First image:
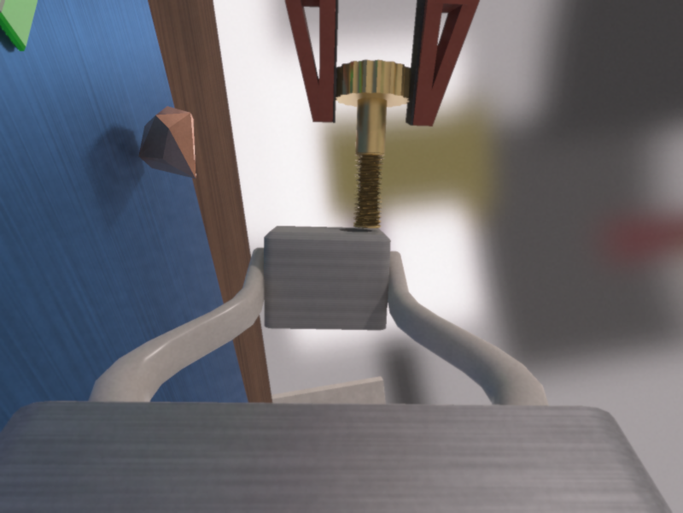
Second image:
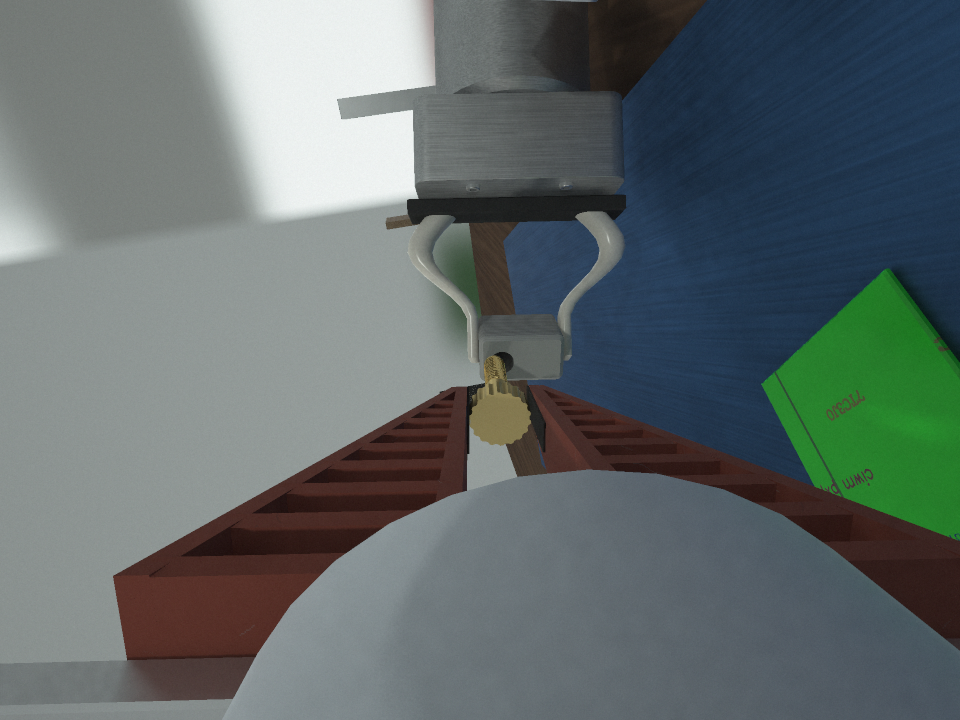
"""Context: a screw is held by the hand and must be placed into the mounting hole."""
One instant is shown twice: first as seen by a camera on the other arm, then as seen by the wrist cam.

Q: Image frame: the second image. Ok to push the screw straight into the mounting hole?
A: Not yet. Shift the screw 3.0 mm right. Then push it straight in.
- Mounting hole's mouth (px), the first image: [355, 230]
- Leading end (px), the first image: [367, 226]
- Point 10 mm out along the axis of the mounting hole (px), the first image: [357, 193]
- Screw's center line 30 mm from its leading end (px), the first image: [371, 111]
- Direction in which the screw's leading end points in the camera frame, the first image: [-0.03, 0.98, 0.18]
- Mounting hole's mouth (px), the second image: [501, 362]
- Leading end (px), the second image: [494, 364]
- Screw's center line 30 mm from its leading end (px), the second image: [498, 403]
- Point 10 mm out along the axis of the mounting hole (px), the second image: [503, 374]
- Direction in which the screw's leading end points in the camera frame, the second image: [-0.02, -0.42, 0.91]
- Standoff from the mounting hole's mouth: 0.9 mm
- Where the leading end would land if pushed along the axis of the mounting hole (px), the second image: [494, 363]
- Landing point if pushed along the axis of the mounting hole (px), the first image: [366, 230]
